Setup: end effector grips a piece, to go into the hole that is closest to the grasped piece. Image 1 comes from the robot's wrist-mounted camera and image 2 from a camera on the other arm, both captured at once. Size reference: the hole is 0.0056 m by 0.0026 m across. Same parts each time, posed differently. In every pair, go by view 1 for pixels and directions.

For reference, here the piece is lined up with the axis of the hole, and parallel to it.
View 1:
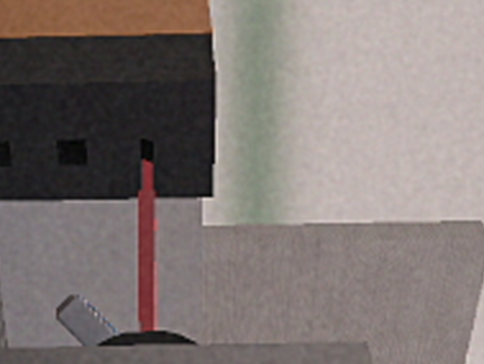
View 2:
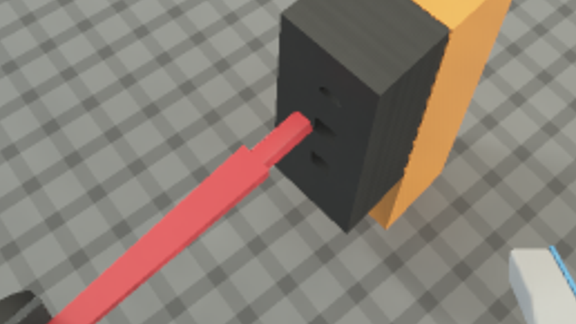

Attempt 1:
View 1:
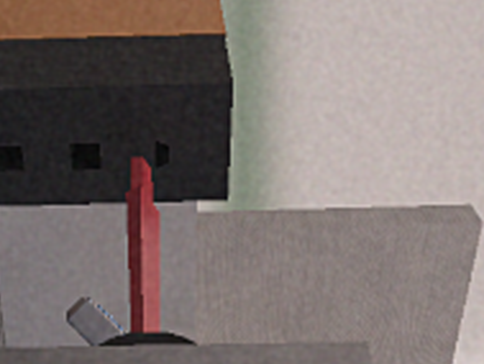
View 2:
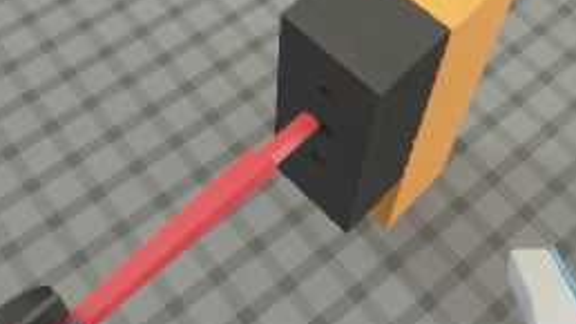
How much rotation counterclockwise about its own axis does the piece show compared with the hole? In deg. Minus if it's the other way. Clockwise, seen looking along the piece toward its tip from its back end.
+29.9

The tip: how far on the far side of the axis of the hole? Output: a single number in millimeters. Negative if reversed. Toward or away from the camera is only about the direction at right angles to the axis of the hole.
-0.6

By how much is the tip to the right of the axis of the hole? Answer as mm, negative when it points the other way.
-3.6

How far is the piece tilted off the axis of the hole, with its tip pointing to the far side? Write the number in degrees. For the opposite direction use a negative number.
0.0
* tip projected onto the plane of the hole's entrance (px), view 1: (142, 152)

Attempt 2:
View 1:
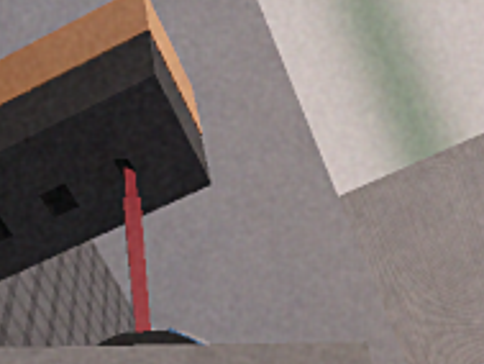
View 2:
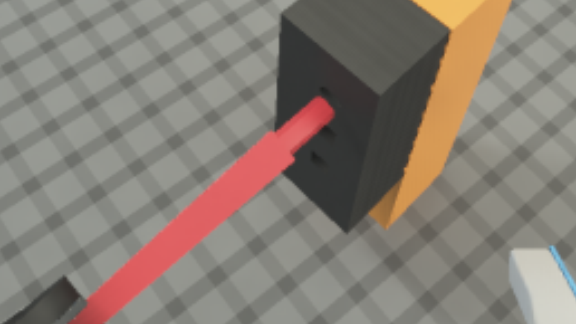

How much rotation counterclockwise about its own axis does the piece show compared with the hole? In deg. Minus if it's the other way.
-24.8

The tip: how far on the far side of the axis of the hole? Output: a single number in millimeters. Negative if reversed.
+1.0

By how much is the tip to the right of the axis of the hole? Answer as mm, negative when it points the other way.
+0.4

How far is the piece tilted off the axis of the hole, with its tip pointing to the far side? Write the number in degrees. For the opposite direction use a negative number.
0.0
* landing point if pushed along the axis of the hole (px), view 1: (129, 173)
